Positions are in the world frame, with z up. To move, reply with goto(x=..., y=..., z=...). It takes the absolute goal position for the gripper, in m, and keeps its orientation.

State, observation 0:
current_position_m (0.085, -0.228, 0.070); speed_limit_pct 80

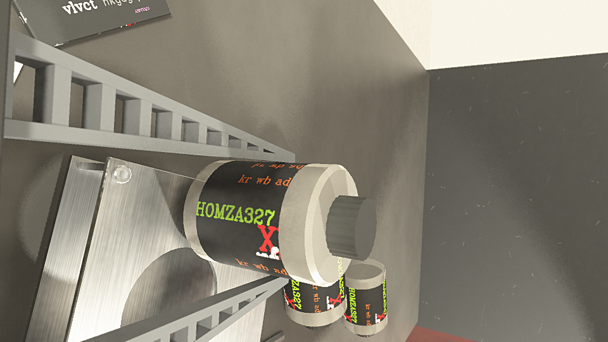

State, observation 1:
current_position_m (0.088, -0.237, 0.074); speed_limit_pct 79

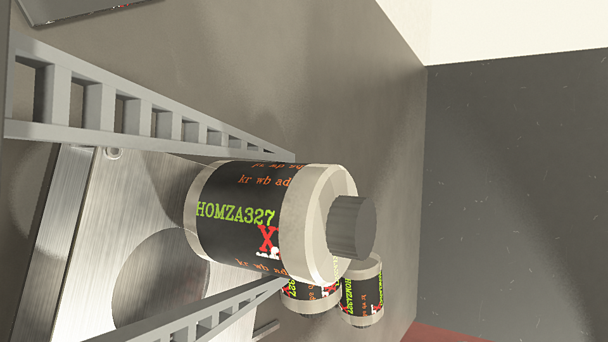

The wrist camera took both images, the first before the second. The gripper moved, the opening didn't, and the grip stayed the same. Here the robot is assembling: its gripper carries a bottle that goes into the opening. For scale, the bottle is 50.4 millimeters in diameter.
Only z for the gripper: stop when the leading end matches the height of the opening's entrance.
goto(x=0.088, y=-0.237, z=0.067)
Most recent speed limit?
79%
